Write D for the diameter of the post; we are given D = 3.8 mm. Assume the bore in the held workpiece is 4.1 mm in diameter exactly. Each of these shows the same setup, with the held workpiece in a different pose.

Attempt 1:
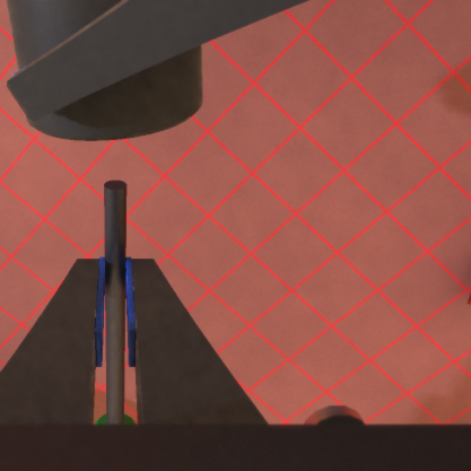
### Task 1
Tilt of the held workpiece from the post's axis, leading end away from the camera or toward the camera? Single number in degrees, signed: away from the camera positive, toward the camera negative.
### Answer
-2
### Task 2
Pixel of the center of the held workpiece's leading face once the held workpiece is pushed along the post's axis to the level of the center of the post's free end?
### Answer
(114, 182)

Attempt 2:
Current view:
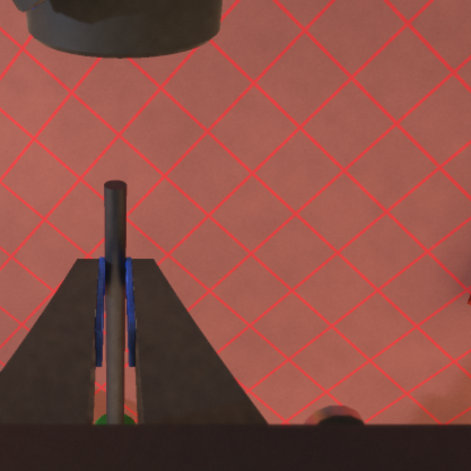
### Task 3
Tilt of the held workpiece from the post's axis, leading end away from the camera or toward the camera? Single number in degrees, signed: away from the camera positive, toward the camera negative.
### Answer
+2
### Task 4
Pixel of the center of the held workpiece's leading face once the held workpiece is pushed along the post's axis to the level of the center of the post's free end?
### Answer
(122, 185)
